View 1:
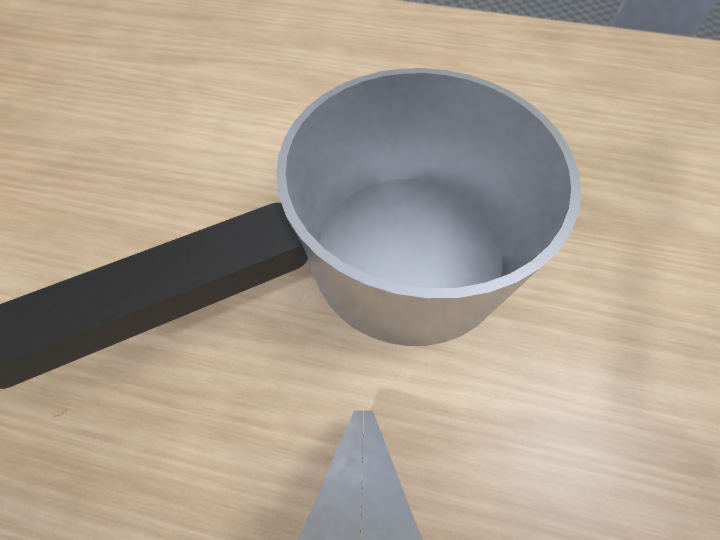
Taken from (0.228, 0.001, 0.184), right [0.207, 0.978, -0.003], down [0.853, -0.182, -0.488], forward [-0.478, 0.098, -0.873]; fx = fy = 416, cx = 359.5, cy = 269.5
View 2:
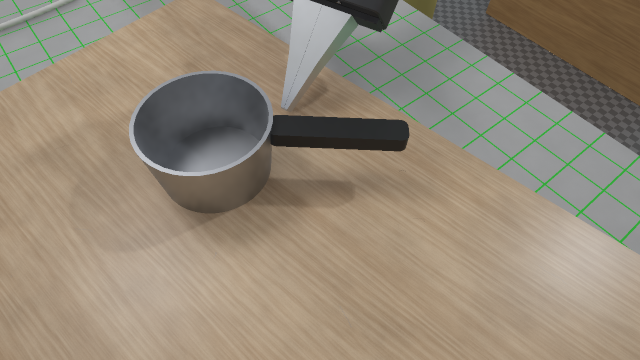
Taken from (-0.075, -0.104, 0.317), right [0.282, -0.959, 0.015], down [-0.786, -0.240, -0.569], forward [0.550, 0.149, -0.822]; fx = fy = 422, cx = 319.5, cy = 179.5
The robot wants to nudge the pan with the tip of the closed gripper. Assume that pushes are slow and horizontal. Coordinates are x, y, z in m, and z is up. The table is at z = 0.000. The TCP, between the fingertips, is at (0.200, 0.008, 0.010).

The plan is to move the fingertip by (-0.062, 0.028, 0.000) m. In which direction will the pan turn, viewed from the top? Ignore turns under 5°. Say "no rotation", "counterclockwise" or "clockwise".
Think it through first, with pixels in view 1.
The push goes from (363, 421) to (393, 273).
In view 1, it goes mostly up.
The center of mass is at (400, 228). Projected to the push's height, it's at (397, 247).
The push's line passes through the center of mass.
Pushing up, through the center of mass, slides it with almost no turn.
Answer: no rotation
